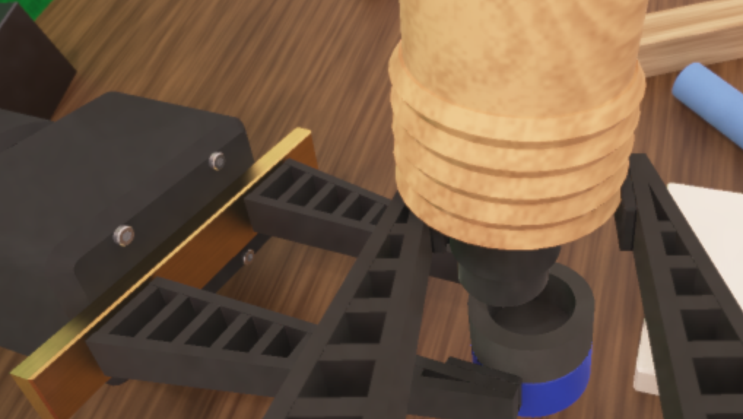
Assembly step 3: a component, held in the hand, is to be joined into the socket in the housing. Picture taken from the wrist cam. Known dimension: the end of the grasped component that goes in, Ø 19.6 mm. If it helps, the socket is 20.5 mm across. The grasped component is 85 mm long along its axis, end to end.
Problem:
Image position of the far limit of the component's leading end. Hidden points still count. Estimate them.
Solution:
[503, 243]

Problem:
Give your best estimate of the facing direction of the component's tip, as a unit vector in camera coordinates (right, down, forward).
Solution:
[-0.07, 0.76, 0.64]

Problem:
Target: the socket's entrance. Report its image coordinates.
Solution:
[531, 301]

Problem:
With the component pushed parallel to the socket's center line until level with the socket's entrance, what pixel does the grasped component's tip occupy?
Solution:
[504, 312]

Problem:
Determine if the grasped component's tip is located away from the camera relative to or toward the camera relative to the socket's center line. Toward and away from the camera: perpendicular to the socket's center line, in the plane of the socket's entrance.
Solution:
Toward

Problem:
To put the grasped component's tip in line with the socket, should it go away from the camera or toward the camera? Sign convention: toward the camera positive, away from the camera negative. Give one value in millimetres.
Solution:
-3.2

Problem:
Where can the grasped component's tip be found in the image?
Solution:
[503, 273]

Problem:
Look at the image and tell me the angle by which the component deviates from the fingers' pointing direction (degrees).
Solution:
87°

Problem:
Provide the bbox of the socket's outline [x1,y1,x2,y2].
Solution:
[486, 270, 575, 335]

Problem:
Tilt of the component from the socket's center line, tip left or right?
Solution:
Left

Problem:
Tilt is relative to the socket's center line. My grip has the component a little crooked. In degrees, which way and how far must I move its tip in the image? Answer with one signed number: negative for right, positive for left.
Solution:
-5°

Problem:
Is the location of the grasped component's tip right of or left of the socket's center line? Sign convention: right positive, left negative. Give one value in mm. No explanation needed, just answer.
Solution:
-6.0

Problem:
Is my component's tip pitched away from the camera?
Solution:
Yes.
